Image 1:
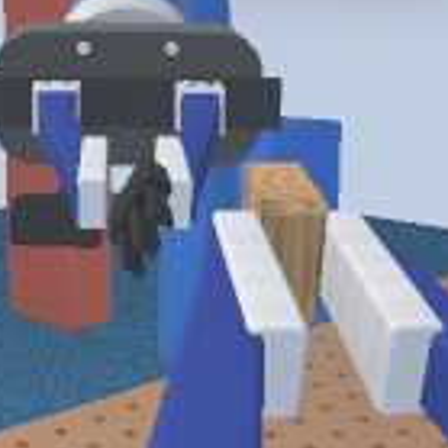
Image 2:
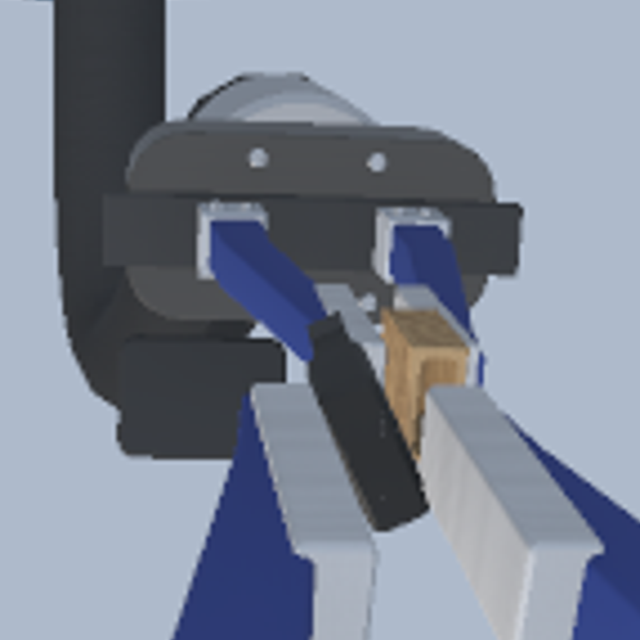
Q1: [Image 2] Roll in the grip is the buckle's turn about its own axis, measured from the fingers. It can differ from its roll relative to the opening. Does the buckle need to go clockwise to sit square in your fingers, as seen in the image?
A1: Yes
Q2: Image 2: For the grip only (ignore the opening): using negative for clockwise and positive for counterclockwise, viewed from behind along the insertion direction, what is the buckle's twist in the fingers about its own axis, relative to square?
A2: 28°
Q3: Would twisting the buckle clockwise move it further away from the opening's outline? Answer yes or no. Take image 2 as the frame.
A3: No
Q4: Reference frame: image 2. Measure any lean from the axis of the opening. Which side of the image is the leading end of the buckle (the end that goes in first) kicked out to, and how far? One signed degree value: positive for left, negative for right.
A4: -3°
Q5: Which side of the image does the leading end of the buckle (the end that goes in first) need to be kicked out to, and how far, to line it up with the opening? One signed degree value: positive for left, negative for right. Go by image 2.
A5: 3°
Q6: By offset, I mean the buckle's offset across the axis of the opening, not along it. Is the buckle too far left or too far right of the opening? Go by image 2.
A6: left
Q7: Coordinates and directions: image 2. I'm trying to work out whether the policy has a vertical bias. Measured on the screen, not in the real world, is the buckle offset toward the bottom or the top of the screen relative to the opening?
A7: Top
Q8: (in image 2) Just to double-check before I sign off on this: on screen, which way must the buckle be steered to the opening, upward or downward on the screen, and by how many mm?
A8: Downward, 16.1 mm
